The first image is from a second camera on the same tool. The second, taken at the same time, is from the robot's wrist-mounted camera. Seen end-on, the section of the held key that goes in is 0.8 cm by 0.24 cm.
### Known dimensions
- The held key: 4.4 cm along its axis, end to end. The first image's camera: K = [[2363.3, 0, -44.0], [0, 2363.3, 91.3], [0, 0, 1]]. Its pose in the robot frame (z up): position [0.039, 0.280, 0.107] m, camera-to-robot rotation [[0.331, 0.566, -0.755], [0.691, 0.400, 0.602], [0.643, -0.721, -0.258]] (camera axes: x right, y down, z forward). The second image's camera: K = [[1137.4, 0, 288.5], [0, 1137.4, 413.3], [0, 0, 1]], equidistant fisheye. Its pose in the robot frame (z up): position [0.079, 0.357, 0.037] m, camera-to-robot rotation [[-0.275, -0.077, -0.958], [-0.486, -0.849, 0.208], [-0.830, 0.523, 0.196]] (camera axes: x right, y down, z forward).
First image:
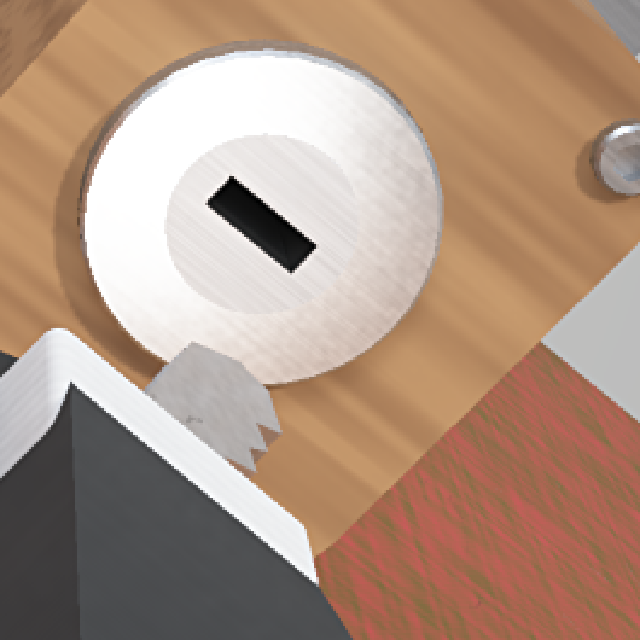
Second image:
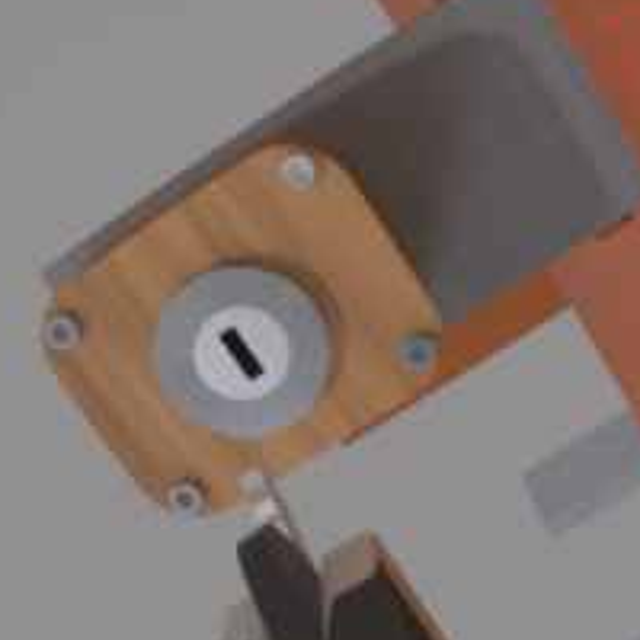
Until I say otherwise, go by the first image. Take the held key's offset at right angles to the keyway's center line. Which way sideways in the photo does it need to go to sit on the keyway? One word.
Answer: right
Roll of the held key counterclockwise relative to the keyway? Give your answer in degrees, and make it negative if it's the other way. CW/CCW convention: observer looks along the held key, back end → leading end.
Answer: -1
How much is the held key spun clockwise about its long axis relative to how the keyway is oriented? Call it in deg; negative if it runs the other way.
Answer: 1
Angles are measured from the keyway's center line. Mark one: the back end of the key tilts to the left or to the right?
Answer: left
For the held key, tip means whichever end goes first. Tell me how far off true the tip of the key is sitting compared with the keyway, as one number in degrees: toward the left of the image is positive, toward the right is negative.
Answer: -16°
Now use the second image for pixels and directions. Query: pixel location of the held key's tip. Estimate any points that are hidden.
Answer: x=255, y=475
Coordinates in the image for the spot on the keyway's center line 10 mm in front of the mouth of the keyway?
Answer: x=237, y=373
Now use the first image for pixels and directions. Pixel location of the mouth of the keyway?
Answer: x=261, y=224
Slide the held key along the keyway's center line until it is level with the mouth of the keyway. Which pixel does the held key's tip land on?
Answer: x=195, y=175
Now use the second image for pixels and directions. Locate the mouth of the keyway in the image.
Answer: x=241, y=353
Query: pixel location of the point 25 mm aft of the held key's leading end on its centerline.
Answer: x=313, y=610
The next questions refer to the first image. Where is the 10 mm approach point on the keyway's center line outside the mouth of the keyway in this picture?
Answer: x=276, y=279
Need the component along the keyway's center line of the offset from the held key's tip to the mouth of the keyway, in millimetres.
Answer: 34.9 mm
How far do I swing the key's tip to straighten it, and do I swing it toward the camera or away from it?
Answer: 11°, toward the camera
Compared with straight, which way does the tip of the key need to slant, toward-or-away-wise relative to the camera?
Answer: Toward the camera
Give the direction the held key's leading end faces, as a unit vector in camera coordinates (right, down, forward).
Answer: [0.34, -0.19, 0.92]
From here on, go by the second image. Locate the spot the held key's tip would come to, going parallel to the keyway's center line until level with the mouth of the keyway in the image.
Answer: x=267, y=386
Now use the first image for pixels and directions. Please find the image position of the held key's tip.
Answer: x=239, y=389
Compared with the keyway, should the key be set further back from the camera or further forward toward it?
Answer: Further back
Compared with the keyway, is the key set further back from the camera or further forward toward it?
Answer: Further forward
